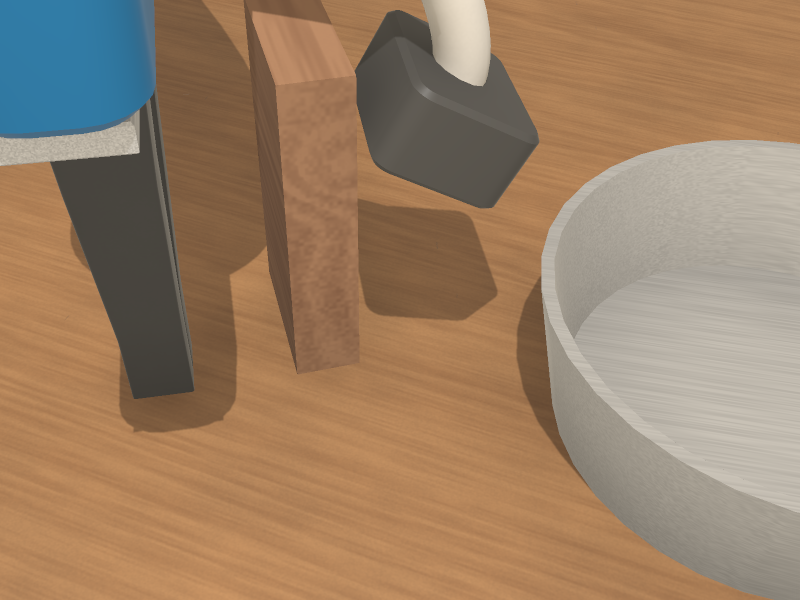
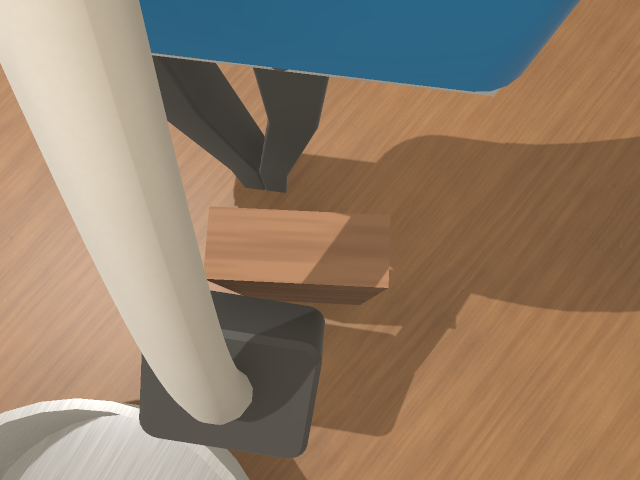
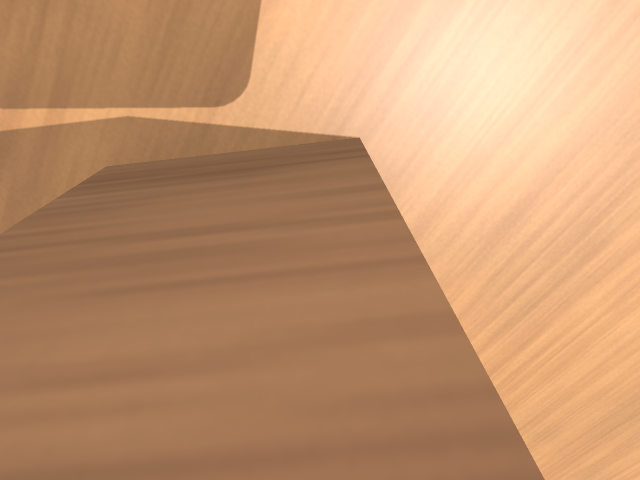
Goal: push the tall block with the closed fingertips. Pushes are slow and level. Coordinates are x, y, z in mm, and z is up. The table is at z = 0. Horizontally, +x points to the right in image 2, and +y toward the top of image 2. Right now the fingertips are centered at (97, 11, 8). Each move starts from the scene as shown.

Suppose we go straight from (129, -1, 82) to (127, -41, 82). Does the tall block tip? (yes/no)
yes

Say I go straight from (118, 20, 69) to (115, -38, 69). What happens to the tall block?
It starts to tip over.

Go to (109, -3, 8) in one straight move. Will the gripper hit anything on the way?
No.
